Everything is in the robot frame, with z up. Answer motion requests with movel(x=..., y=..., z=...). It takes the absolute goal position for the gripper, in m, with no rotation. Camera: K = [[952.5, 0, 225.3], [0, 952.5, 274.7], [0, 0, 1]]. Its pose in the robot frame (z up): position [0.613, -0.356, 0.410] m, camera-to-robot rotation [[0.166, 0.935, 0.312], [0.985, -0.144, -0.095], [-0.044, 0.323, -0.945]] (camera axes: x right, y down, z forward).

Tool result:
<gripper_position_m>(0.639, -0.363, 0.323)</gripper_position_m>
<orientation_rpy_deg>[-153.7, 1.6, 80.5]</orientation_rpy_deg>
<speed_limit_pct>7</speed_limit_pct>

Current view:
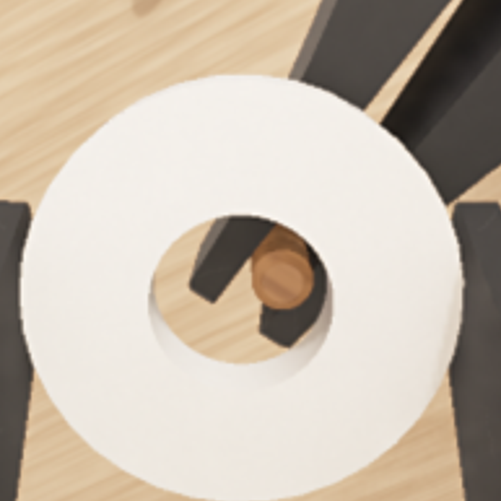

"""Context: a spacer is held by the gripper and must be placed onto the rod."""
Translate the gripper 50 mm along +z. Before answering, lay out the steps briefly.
Now at (0.639, -0.363, 0.323)
Move by (0.000, 0.000, 0.050)
x: 0.639 + 0.000 = 0.639
y: -0.363 + 0.000 = -0.363
z: 0.323 + 0.050 = 0.373
Final answer: movel(x=0.639, y=-0.363, z=0.373)

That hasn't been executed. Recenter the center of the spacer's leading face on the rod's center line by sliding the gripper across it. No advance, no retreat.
movel(x=0.640, y=-0.359, z=0.323)
